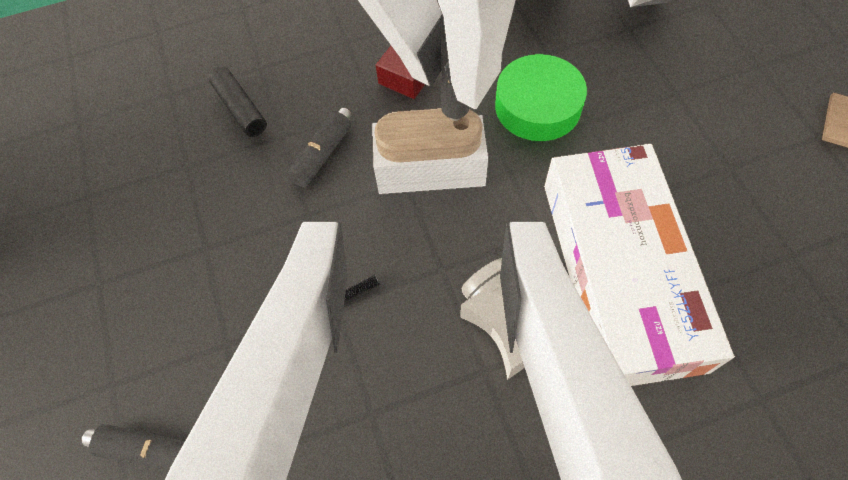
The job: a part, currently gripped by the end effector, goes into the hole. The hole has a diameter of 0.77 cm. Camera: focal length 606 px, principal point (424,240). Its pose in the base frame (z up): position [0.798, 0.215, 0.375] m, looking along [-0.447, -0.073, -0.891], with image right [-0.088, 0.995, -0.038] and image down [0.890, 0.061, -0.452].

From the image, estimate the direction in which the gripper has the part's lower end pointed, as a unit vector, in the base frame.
[0.00, 0.00, -1.00]

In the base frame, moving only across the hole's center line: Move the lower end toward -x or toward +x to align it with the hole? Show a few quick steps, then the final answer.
Move to the right ≈ 3.0 mm, along [-0.05, 1.00, 0.00]
Move further from the camera ≈ -2.7 mm, along [-1.00, -0.05, 0.00]
x: 3.0 × -0.05 + -2.7 × -1.0 = 2.6 mm
Answer: +x

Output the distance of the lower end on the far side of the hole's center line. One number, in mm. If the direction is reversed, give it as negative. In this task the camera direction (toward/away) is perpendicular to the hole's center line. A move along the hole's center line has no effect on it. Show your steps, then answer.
Lower end at (455,115), hole at (461,123)
Gap along the axis ≈ 1.9 mm
Pushed straight in, it lands at (455,118)
Its miss has a component of 4.8 px further from the camera
Scale that way ≈ 1.75 px/mm
Offset = 4.8 / 1.75 = 2.7 mm
Answer: 2.7
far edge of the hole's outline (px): (461,116)
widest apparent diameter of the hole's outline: 17 px
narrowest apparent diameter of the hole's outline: 13 px
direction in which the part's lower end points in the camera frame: [0.04, 0.45, 0.89]
